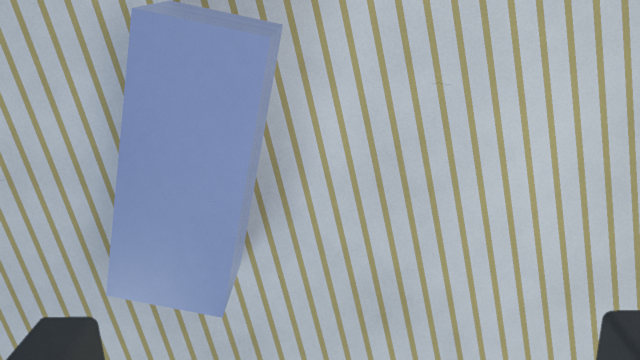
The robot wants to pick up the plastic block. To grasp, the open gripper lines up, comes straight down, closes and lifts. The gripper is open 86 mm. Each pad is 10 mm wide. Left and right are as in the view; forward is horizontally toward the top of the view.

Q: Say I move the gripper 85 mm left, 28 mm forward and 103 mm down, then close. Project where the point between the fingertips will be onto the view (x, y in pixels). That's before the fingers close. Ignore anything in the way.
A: [84, 77]

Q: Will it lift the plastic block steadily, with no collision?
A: No.

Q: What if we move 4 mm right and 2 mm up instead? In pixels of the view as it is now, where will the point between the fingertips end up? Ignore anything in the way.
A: [370, 351]

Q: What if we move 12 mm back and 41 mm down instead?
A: [343, 284]

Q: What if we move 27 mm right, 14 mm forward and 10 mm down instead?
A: [498, 248]

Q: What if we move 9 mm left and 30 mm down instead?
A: [303, 261]

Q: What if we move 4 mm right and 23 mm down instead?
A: [365, 279]

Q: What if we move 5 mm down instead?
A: [346, 327]

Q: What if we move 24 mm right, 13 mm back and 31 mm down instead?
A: [447, 313]
